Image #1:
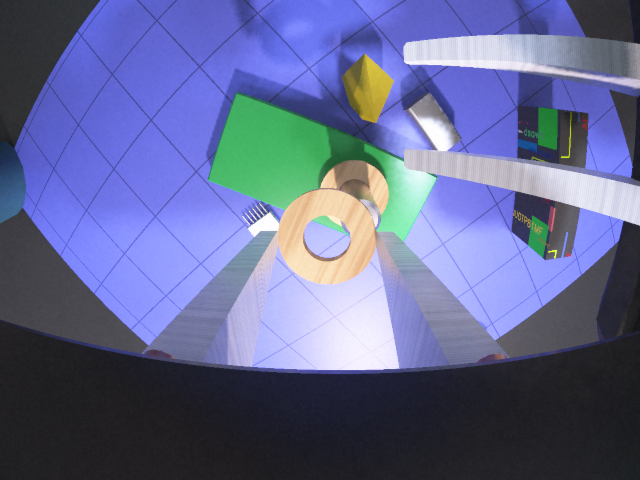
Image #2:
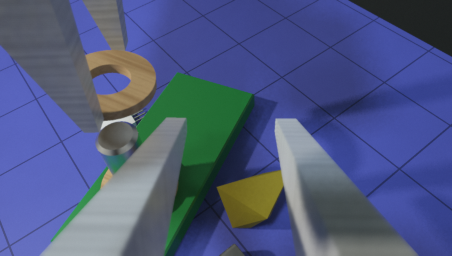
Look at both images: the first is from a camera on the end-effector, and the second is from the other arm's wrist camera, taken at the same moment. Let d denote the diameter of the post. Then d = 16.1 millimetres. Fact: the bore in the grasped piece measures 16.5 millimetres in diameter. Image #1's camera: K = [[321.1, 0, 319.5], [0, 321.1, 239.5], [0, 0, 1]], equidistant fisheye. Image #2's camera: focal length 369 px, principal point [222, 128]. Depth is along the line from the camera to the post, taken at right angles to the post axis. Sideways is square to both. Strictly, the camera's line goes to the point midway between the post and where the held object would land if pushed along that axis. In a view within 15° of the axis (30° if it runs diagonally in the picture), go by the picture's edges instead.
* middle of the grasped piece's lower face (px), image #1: [327, 235]
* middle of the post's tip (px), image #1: [361, 220]
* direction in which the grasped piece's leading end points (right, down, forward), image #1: [0.09, -0.29, 0.95]
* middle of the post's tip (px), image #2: [115, 135]
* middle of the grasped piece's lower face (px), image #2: [109, 87]
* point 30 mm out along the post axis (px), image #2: [86, 76]
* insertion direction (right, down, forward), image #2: [0.07, 0.61, 0.79]
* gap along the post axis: 11.9 mm
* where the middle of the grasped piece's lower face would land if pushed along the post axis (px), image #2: [119, 108]
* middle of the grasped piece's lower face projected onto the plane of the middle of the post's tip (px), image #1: [327, 223]

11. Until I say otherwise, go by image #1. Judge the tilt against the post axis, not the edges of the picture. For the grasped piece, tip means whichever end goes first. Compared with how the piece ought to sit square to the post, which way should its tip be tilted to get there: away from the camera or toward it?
Toward it

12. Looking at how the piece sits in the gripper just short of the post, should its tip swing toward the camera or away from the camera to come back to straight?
Its tip should swing 8° toward the camera.

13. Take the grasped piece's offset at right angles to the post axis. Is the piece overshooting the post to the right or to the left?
left

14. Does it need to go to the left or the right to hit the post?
right

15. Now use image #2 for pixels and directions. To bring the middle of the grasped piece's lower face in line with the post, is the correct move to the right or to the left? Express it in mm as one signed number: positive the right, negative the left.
-5.3

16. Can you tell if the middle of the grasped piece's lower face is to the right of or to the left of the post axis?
right
